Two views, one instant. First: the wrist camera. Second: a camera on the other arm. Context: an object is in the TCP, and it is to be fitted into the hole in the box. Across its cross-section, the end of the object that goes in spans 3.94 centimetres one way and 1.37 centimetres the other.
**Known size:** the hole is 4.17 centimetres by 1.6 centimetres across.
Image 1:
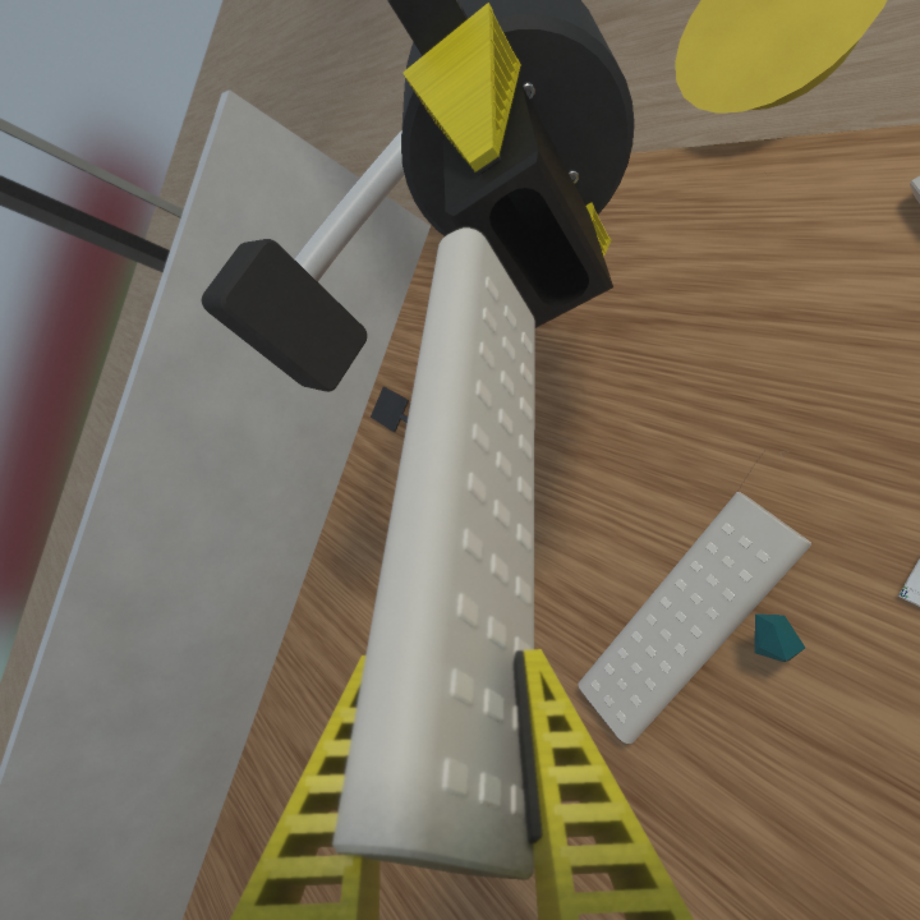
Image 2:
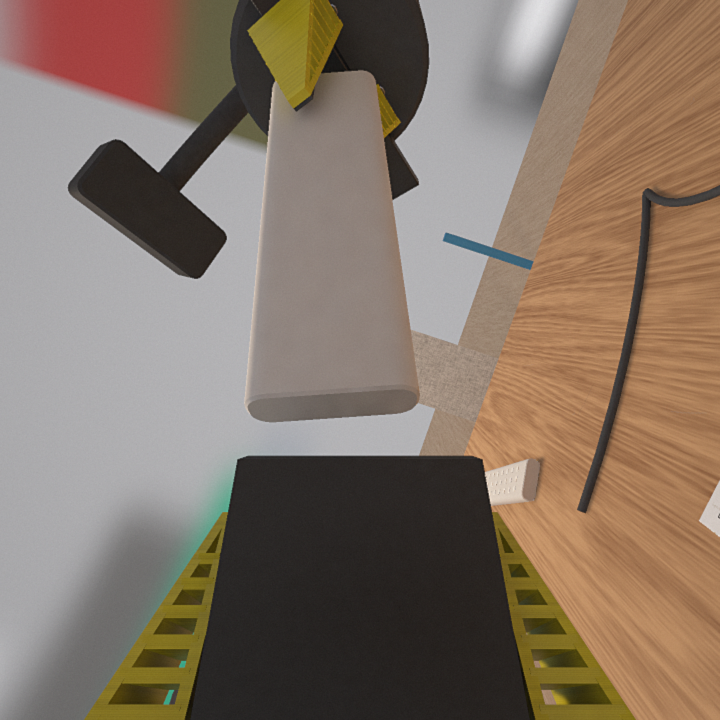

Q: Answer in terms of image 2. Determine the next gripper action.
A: Swing the object's back end 3° right and 6° farther from the camera, pivoting on its tip. Twist it 3° counterclockwise, as seen from its back end. Move the object 6.8 mm right and 14.9 mm farther from the camera. Then guide it straight in.
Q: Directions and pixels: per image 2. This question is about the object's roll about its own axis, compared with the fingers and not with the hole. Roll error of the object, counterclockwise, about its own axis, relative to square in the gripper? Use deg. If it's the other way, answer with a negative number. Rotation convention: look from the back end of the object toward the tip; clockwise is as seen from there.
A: 31
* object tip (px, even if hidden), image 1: (489, 287)
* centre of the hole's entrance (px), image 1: (541, 252)
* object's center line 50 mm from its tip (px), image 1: (478, 420)
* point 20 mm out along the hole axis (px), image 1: (550, 294)
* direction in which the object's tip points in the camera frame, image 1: [0.08, -0.79, 0.60]
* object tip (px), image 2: (332, 406)
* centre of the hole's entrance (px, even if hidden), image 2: (360, 484)
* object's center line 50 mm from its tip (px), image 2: (328, 248)
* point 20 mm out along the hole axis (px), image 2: (360, 411)
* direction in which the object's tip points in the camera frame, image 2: [0.05, 0.84, -0.53]
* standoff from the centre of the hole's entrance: 11.9 mm
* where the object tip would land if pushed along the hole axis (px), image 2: (330, 455)
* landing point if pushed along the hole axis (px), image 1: (486, 262)
